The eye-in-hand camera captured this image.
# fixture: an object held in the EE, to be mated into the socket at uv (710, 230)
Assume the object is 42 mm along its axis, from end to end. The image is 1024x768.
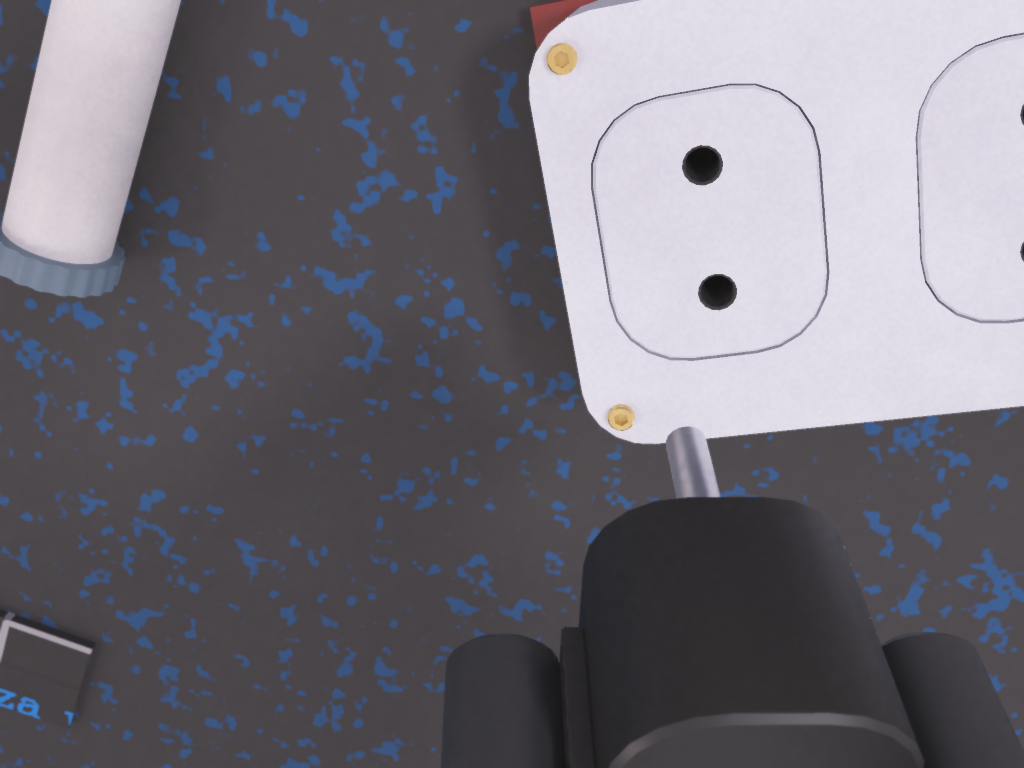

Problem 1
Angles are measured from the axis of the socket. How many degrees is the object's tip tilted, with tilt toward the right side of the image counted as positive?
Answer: -7.2°
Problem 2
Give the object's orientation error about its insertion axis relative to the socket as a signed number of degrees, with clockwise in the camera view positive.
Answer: 12.3°
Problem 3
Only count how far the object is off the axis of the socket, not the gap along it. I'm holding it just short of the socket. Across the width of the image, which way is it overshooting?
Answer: To the left.
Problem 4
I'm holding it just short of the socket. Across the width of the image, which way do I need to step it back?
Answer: To the right.
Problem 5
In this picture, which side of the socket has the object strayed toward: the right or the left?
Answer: It has strayed toward the left.
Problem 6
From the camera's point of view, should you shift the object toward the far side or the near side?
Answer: The near side
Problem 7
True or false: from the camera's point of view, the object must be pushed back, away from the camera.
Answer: False
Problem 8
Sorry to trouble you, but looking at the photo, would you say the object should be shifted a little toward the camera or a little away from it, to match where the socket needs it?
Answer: toward
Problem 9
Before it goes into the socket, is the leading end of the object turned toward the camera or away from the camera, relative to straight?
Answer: toward
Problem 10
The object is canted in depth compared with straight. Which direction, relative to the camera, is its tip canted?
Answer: Toward the camera
